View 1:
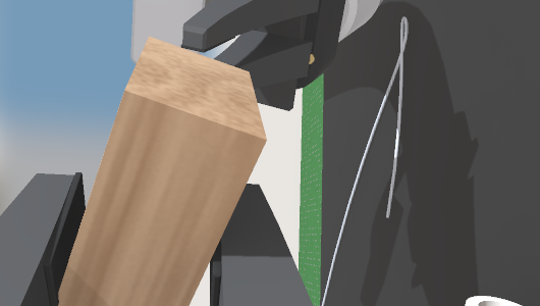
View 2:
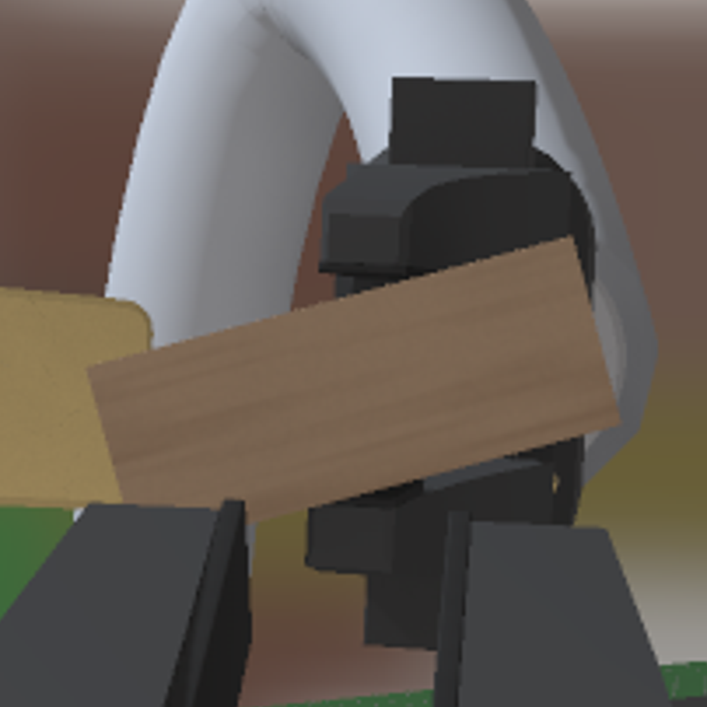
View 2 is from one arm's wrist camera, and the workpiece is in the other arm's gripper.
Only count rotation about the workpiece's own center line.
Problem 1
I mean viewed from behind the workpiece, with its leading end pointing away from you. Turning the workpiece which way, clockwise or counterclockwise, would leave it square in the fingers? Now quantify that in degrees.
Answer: counterclockwise, 18 deg
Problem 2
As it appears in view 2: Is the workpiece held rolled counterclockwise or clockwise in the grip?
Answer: counterclockwise
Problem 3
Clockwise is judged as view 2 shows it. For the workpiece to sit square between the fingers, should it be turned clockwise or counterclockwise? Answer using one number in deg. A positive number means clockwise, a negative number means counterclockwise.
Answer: 18
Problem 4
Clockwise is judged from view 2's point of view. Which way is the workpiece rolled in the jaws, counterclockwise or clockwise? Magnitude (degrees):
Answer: counterclockwise, 18 deg
